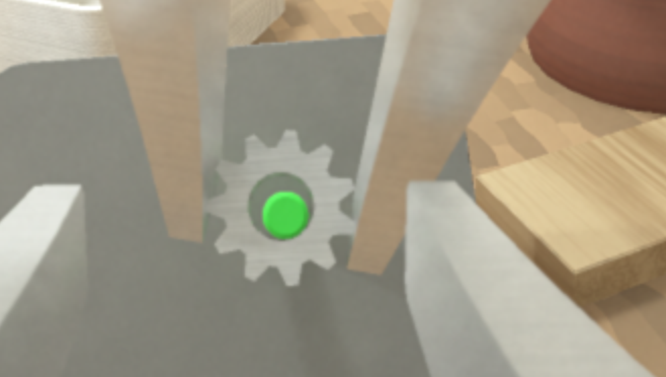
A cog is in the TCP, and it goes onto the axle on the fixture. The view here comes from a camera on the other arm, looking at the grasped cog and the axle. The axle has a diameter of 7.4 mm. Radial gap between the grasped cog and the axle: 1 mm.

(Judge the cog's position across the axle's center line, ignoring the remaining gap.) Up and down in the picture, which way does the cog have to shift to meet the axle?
Down
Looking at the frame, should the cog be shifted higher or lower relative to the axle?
Lower
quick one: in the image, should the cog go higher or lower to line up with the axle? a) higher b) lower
b
